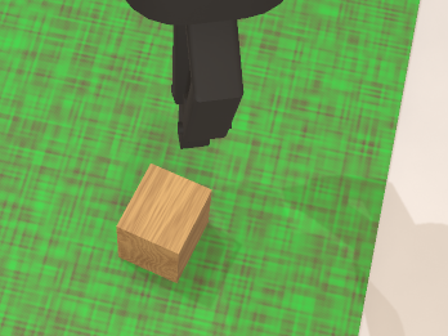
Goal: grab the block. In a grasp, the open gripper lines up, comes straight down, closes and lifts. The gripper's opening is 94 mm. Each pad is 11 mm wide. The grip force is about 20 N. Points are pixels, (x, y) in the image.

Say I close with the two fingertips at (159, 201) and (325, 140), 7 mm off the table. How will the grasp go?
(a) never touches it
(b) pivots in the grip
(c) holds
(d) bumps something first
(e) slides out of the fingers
d
